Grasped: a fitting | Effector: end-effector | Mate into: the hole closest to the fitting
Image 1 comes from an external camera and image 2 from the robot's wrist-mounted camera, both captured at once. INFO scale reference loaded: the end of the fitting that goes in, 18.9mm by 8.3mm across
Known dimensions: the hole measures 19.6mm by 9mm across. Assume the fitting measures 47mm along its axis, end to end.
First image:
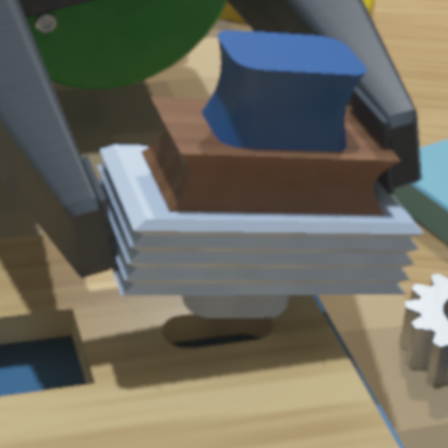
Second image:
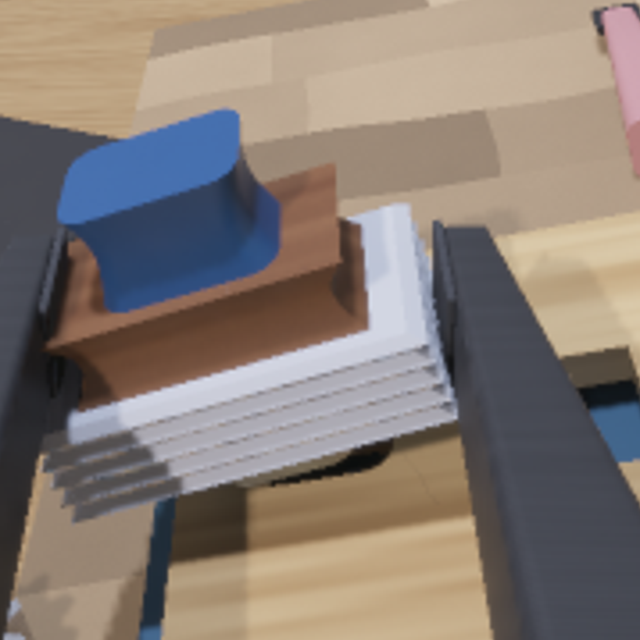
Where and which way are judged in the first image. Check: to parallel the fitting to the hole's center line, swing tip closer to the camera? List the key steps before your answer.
Tip at x=233, y=304
30 mm back along its center line: x=269, y=149
If it were straight, that would be at x=248, y=153
The difference has a component of 7.3 px farther from the camera
At about 3.16 px/mm, that's 7.3 / 3.16 = 2.3 mm
Its top leans asin(2.3 / 30) = 4° that way, so its tip points closer to the camera
Final answer: No
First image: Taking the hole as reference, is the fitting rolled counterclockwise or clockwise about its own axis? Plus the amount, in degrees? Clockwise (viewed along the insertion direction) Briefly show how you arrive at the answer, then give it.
Across its tip, its midline runs from x=184, y=304 to x=281, y=303
Matched to the hole, that would run from x=184, y=304 to x=281, y=303
So it's rolled about 0°
Final answer: 0°
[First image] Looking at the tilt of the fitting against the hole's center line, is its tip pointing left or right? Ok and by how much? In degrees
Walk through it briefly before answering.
Tip at x=233, y=304
30 mm back along its center line: x=269, y=149
If it were straight, that would be at x=248, y=153
The difference has a component of 20.8 px right
At about 6.21 px/mm, that's 20.8 / 6.21 = 3.3 mm
Its top leans asin(3.3 / 30) = 6° that way, so its tip points left
Final answer: Left, 6°
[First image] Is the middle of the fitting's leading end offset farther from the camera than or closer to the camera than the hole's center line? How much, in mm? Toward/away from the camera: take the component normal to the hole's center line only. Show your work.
The first image: tip at x=233, y=304, hole at x=217, y=327
The second image: tip at x=291, y=451, hole at x=320, y=452
Let g be the gap along the axis, d the offset away from the first image's camera, and s the offset to the right in the first image
s ≈ 2.3 mm
In the first image it looks 4.2 mm out along the axis: 0.78 g + 0.62 d = 4.2
In the second image it looks 1.2 mm out along the axis: 0.73 g - 0.59 d + 0.35 s = 1.2
Solving: g = 3.0 mm, d = 3.0 mm
Final answer: Farther, 3.0 mm
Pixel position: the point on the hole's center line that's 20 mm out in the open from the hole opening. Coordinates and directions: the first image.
x=226, y=229
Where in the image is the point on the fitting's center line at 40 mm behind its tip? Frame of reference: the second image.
x=174, y=213
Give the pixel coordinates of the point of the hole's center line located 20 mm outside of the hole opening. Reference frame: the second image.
x=286, y=332
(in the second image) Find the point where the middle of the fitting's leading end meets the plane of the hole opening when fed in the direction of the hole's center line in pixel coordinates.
x=296, y=468
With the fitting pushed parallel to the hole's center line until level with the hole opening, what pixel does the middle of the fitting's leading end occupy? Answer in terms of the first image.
x=232, y=317
